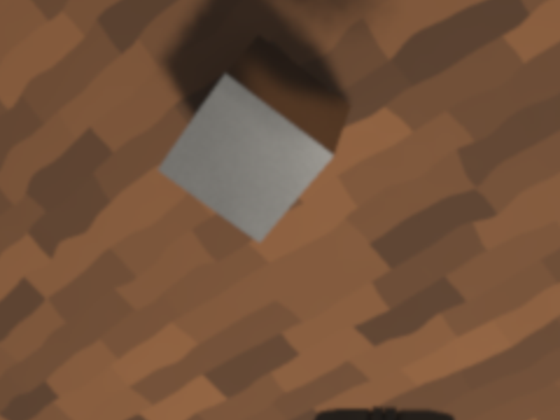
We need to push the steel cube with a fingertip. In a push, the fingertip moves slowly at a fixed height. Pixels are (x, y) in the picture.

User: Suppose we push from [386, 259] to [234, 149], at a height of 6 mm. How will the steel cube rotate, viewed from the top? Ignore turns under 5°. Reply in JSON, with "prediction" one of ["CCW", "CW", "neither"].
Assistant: {"prediction": "CW"}
